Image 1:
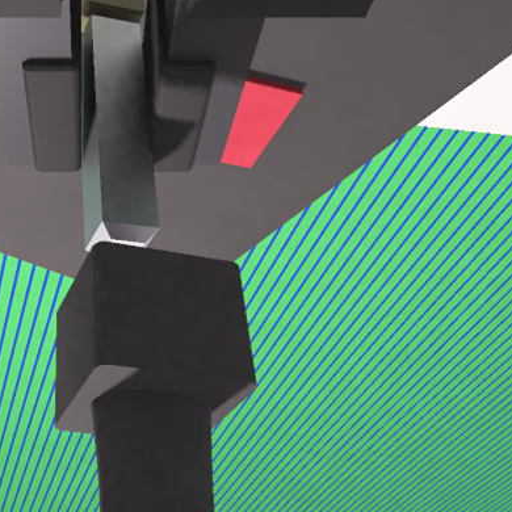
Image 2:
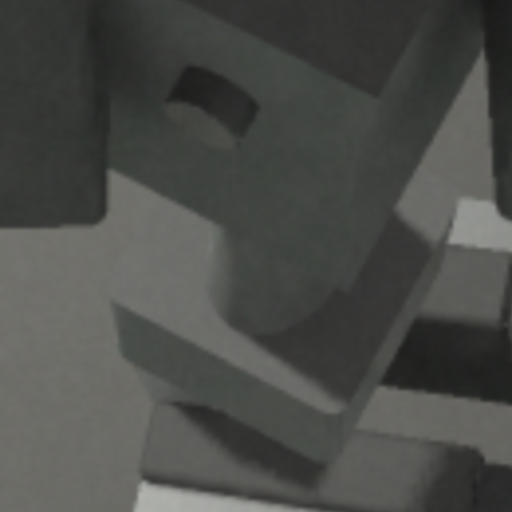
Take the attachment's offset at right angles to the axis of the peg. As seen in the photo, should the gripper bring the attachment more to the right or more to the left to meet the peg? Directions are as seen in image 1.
It should bring it more to the left.

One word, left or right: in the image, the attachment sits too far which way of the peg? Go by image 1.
right

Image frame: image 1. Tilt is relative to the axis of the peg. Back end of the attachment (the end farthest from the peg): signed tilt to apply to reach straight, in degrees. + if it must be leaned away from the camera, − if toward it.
5°

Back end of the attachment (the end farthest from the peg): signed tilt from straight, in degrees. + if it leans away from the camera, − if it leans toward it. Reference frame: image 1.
-5°

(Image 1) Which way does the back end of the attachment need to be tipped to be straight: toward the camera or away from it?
The back end needs to be tipped away from the camera.

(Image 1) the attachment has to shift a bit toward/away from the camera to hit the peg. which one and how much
away, 9.5 mm
